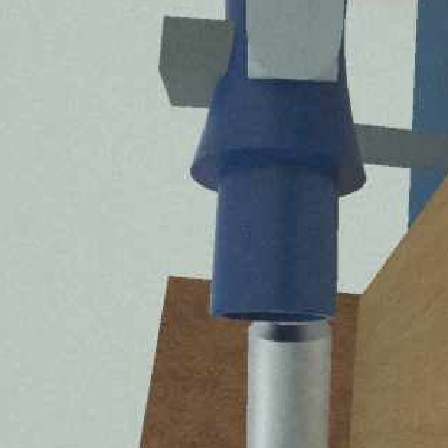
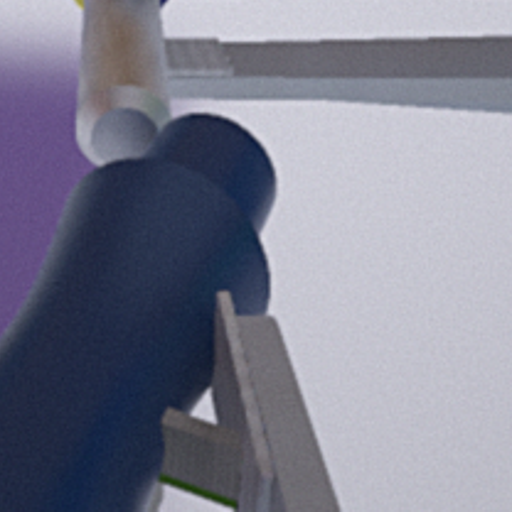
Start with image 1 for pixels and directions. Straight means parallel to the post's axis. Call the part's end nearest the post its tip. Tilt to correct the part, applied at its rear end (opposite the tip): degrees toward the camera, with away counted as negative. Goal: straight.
22°
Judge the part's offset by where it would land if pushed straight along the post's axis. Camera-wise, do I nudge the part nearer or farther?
farther
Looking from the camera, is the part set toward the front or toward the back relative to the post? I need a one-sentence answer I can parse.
It is set toward the front.
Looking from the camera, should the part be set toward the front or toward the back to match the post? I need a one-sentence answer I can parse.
It should be set toward the back.
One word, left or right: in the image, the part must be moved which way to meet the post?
right
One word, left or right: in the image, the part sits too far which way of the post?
left
